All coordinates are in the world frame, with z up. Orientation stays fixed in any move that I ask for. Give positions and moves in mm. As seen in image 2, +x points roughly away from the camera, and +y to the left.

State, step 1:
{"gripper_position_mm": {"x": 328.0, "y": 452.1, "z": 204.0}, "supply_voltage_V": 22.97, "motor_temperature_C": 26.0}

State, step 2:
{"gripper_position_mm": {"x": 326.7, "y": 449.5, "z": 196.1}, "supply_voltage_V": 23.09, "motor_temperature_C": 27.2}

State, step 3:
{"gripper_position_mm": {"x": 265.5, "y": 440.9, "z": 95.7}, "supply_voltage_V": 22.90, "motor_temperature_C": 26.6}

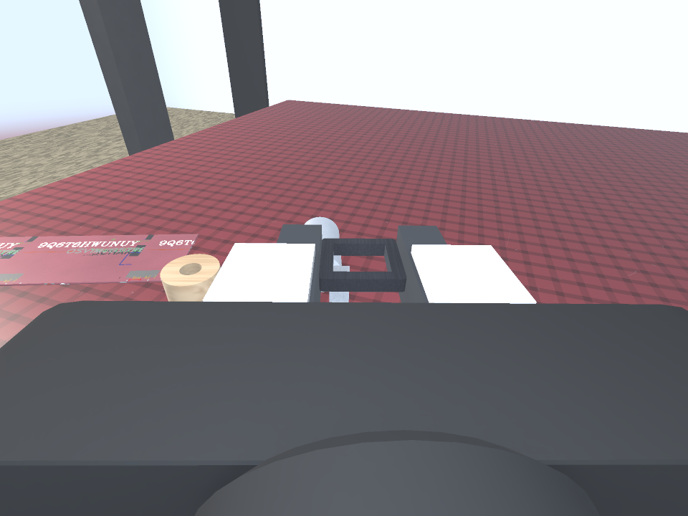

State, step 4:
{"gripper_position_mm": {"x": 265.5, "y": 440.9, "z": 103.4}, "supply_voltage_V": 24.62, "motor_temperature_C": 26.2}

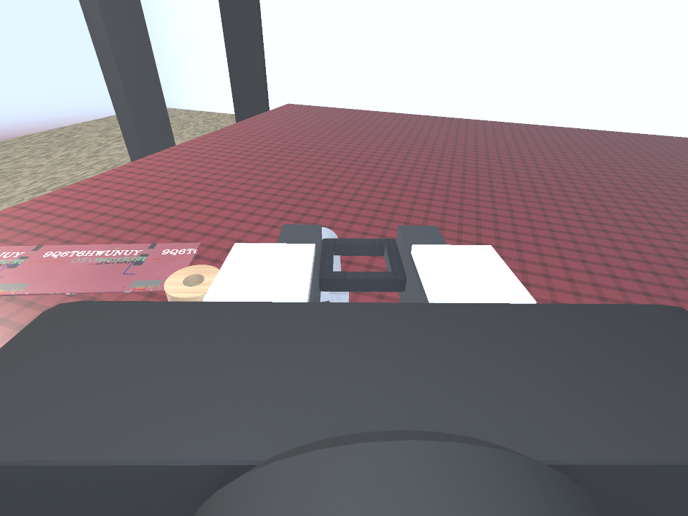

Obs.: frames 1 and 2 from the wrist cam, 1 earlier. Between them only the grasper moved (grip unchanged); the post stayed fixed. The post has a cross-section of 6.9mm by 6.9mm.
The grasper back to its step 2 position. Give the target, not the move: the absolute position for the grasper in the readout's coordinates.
{"x": 326.7, "y": 449.5, "z": 196.1}

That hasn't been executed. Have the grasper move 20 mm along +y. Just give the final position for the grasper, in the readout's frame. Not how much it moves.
{"x": 265.5, "y": 460.9, "z": 103.4}
